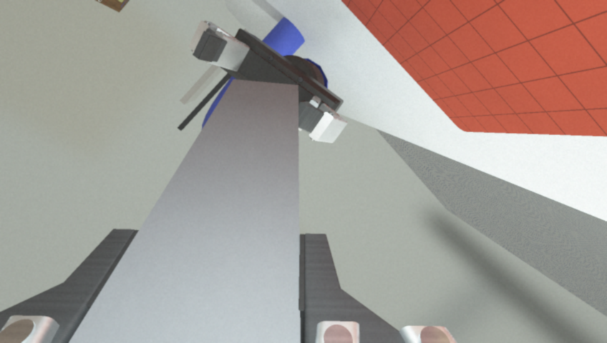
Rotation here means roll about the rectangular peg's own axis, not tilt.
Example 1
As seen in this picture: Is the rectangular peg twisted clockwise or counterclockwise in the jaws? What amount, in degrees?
clockwise, 4 degrees
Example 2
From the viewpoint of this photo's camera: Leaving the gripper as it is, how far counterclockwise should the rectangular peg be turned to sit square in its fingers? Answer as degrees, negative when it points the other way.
+4
